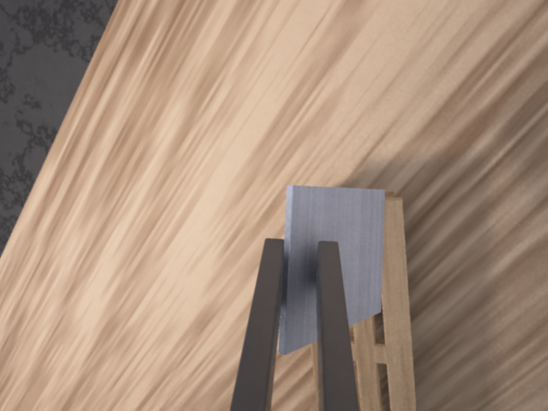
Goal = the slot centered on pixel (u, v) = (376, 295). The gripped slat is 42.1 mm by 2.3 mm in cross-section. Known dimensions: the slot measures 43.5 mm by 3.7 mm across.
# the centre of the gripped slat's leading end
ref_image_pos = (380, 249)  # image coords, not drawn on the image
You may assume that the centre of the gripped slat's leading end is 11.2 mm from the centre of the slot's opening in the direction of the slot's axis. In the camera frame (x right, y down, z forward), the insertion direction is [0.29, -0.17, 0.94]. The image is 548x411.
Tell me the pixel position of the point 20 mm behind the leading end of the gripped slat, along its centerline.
(348, 255)
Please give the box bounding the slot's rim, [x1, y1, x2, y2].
[367, 242, 385, 345]
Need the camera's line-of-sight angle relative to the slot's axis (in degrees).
30°
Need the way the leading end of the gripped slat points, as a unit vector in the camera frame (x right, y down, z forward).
[0.67, 0.09, 0.74]
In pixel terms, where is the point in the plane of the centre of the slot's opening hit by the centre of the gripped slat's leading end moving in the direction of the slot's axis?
(382, 237)
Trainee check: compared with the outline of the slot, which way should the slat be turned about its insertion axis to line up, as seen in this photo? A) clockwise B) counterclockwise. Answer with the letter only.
B
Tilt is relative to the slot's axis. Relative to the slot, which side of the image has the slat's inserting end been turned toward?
Right
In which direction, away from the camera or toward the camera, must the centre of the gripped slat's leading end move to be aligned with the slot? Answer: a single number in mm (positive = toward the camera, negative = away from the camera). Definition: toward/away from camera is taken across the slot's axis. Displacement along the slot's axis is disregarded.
-24.2
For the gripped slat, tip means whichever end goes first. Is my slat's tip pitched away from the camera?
Yes.
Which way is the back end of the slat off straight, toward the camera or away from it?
Toward the camera, by 12°.
